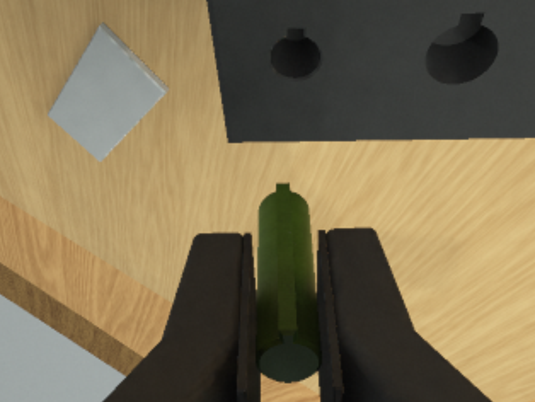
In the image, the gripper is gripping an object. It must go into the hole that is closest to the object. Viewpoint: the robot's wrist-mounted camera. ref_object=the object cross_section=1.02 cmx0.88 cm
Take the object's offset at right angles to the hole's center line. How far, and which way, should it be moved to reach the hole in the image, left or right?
1.9 mm right

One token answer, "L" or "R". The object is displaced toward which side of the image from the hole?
L

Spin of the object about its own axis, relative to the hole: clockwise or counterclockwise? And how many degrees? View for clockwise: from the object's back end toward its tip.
0°

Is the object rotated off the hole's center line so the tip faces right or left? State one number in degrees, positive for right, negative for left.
-2

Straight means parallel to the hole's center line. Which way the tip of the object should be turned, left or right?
It should be turned to the right.

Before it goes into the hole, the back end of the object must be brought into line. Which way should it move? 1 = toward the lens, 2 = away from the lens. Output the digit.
2

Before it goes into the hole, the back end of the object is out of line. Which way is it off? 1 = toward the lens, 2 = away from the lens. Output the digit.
1

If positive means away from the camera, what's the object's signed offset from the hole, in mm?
+6.9 mm

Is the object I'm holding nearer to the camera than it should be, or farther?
It's farther than it should be.

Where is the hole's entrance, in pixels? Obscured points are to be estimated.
(295, 59)

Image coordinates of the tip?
(283, 210)

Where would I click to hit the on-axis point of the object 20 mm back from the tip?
(286, 287)

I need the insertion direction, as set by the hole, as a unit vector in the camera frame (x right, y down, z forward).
[0.01, -0.88, 0.48]

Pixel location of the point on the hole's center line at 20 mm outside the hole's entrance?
(295, 138)

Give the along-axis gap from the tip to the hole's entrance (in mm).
29.9

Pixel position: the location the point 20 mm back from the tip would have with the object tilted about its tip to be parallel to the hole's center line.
(282, 312)

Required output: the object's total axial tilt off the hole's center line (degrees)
18
